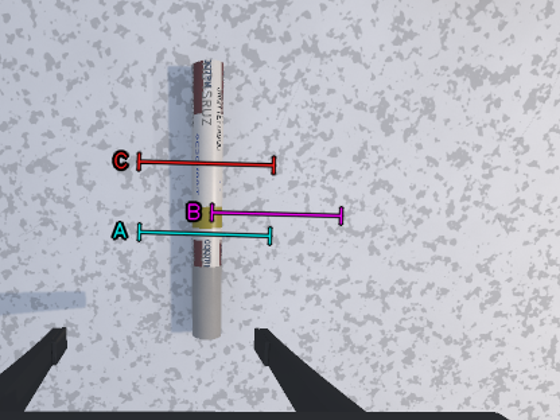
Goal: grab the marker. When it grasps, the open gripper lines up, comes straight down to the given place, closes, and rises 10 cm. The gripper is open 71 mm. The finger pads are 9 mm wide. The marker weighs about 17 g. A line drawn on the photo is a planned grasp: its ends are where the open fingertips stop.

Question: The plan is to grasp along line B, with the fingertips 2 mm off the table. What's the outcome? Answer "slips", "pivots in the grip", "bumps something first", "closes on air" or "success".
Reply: bumps something first
